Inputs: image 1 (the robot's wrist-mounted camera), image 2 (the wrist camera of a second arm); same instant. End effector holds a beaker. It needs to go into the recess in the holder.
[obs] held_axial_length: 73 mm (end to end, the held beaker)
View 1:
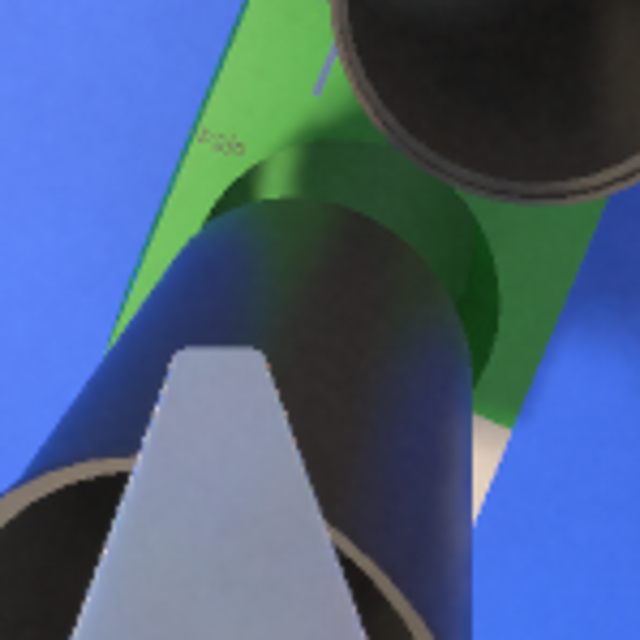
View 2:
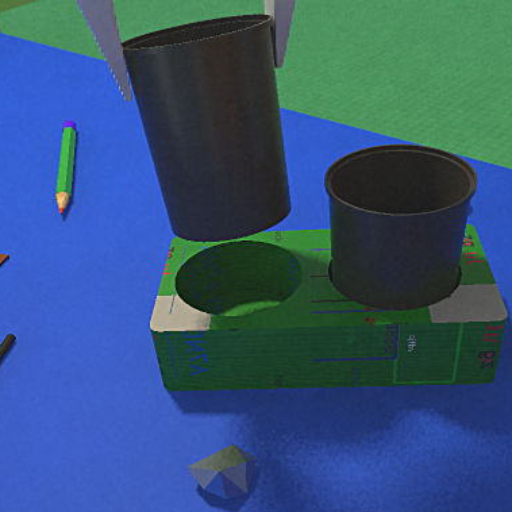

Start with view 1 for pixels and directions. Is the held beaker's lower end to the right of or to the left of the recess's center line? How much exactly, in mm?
6.6 mm left
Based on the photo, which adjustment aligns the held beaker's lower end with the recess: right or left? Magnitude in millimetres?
6.6 mm right
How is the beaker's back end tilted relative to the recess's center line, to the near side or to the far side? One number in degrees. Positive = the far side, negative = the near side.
1
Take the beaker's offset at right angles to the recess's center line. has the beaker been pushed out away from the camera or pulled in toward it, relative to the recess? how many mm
pulled in toward the camera, 2.0 mm
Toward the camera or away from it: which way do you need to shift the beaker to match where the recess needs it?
Away
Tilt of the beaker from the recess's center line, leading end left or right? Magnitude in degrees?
10° right
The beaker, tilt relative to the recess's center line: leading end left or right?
right
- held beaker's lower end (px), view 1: (306, 360)
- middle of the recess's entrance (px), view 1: (341, 297)
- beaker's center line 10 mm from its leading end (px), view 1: (294, 395)
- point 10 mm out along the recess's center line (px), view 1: (344, 323)
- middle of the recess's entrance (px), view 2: (238, 275)
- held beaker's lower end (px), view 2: (231, 215)
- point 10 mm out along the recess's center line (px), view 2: (236, 256)
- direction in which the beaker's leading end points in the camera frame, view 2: [0.17, 0.85, 0.50]
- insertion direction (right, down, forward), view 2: [0.08, 0.77, 0.63]
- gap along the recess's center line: 26.1 mm
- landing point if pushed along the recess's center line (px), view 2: (237, 266)
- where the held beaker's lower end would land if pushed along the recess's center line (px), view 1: (304, 286)
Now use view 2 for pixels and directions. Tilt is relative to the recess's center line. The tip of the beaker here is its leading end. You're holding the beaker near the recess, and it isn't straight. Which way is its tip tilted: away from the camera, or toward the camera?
toward
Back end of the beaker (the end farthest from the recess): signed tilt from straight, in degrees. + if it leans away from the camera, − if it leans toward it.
9°
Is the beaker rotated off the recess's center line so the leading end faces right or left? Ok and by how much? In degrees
4° right
